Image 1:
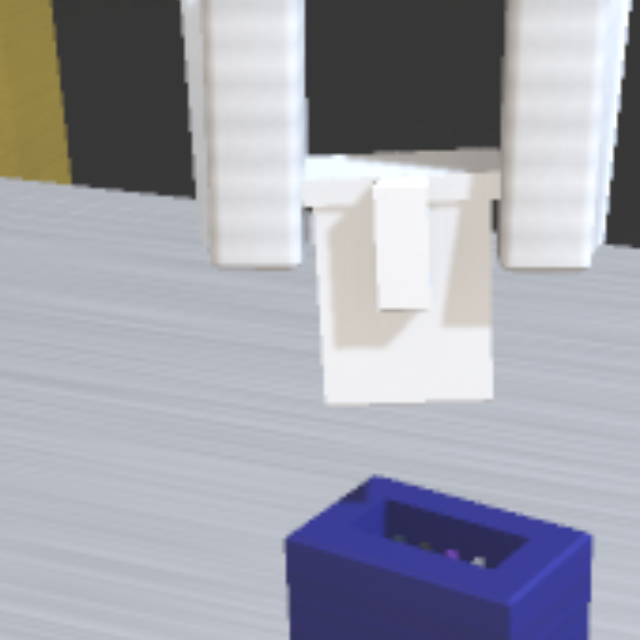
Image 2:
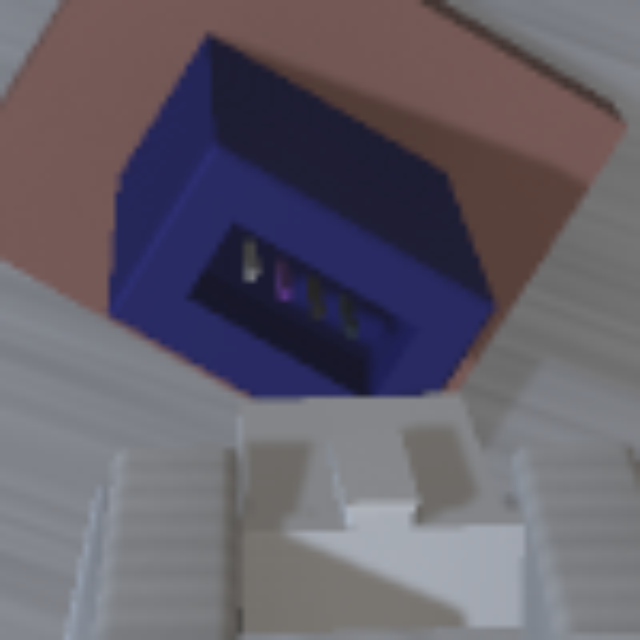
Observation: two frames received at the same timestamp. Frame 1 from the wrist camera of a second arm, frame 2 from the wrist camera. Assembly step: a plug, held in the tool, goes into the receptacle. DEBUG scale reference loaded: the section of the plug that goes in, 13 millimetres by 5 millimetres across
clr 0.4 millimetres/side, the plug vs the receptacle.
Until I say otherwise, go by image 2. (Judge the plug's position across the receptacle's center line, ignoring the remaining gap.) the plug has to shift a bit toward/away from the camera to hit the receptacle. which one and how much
toward, 3.9 mm
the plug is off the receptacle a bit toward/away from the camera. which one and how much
away, 3.9 mm
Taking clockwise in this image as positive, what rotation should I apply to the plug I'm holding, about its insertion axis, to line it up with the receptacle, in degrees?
+32°
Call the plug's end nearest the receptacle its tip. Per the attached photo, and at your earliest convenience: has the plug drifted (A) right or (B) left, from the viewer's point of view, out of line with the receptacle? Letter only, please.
A
